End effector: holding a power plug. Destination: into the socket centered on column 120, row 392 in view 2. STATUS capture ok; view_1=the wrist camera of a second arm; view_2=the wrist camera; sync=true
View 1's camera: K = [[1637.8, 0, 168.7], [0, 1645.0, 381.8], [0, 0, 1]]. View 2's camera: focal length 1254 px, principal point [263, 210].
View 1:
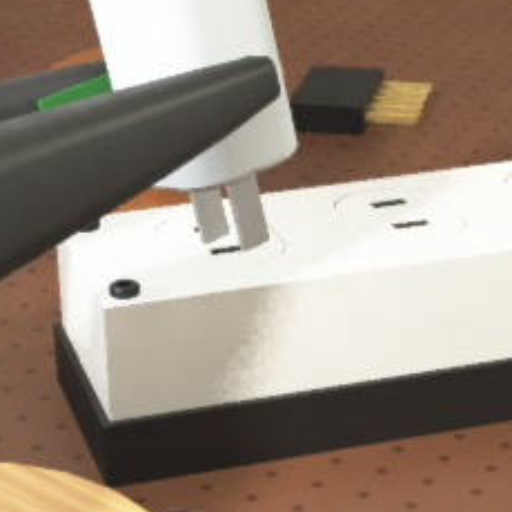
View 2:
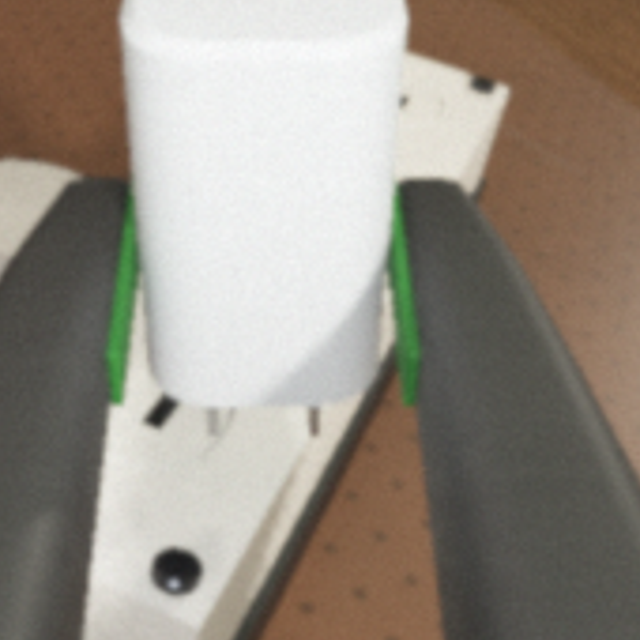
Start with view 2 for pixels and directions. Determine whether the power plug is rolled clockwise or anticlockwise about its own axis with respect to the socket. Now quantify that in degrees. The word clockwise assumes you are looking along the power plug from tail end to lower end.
anticlockwise, 22°

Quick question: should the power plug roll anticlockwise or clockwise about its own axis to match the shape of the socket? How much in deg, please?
clockwise, 22°

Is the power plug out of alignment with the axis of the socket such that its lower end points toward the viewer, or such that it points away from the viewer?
away

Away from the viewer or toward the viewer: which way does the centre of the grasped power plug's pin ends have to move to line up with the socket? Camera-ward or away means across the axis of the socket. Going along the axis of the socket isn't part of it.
away

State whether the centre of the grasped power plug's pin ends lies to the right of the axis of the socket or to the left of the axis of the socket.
right

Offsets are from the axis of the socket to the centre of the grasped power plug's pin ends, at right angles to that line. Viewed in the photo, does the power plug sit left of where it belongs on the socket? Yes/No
No

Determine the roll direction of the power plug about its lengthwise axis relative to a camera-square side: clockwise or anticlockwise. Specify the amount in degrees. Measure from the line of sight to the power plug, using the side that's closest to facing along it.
0°
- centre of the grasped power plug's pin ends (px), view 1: [235, 243]
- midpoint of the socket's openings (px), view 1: [219, 238]
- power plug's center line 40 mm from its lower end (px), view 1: [187, 42]
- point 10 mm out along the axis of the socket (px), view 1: [218, 193]
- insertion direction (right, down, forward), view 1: [0.03, 0.89, 0.46]
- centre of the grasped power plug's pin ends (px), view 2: [263, 420]
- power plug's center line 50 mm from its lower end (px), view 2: [263, 86]
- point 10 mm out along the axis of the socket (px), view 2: [131, 334]
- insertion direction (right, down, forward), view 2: [-0.20, 0.84, 0.51]
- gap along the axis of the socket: 8 mm
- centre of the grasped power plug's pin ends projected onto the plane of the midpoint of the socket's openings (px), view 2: [252, 463]
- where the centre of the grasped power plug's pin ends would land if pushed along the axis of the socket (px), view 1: [236, 278]

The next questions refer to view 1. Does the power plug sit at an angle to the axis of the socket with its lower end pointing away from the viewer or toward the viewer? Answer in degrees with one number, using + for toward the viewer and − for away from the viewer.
5
